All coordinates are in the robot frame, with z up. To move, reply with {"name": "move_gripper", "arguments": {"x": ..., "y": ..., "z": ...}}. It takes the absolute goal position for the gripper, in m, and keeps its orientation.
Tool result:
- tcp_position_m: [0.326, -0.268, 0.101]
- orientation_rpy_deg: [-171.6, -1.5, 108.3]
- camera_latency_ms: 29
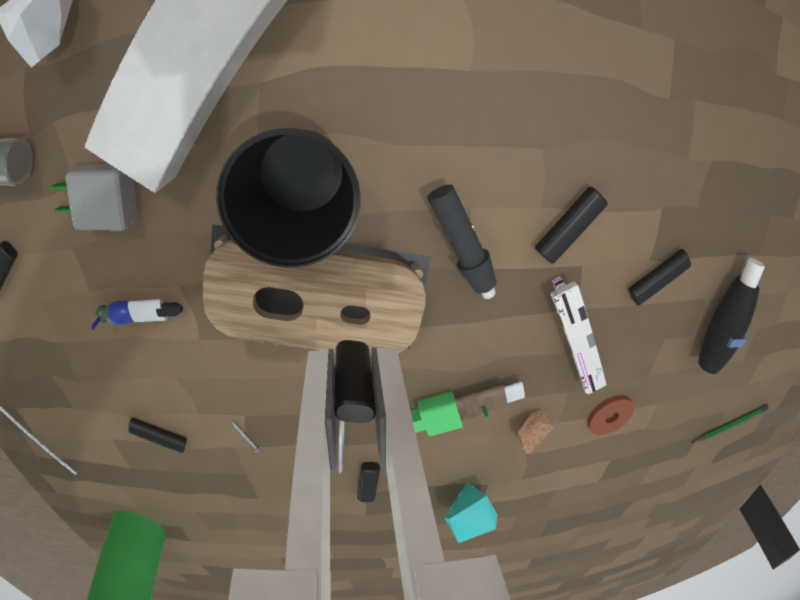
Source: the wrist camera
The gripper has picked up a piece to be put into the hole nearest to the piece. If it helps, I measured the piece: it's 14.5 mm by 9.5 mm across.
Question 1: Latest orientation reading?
[-171.6, -1.5, 108.3]
